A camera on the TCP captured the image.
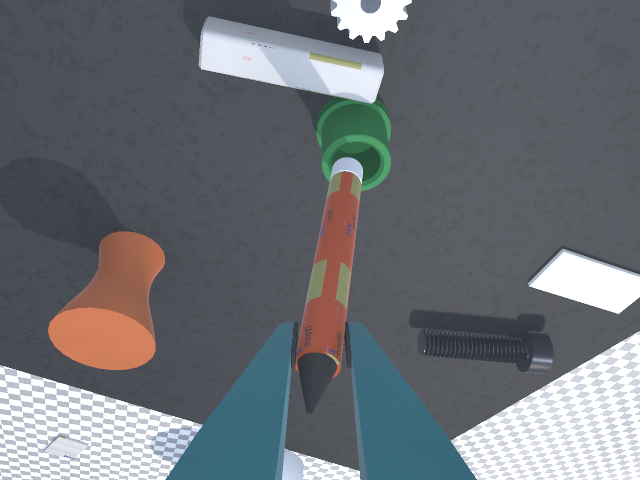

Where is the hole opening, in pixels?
(356, 164)
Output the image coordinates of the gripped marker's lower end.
(347, 169)
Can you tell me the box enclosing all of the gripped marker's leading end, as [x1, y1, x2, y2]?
[335, 158, 360, 180]
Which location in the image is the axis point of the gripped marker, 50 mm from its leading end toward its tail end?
(335, 249)
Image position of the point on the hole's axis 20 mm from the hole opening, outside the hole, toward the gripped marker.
(358, 196)
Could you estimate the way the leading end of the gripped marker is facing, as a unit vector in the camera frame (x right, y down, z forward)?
[0.12, -0.64, 0.76]
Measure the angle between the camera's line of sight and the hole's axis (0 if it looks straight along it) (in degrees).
36°
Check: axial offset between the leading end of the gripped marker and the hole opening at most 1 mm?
yes
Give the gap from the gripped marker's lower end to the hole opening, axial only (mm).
1 mm
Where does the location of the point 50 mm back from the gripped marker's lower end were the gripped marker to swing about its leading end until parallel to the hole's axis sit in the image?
(352, 259)
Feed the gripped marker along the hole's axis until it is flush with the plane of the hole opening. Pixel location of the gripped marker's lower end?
(347, 168)
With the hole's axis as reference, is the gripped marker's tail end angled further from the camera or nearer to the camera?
nearer
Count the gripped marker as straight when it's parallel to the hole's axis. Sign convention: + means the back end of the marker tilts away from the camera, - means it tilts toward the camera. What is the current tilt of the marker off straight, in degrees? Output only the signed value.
-5
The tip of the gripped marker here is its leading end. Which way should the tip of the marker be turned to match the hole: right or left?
Left
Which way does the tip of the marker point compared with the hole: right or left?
Right
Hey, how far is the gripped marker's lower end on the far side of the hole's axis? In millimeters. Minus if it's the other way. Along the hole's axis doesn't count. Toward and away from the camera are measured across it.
1
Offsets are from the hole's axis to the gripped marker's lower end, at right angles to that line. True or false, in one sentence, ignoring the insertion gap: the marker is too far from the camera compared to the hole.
True, it is too far from the camera.
